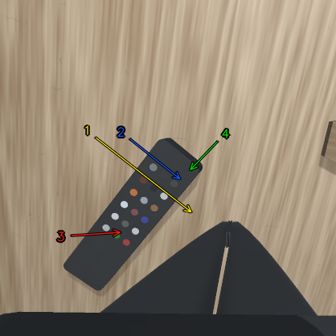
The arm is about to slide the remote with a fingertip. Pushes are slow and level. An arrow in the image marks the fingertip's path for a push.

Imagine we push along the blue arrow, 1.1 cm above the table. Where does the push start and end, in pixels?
From [130, 139] to [179, 178]

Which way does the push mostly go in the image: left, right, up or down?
right

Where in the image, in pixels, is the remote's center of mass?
[132, 217]

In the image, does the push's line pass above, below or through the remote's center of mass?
Above it

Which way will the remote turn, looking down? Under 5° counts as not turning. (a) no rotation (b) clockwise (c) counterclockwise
b
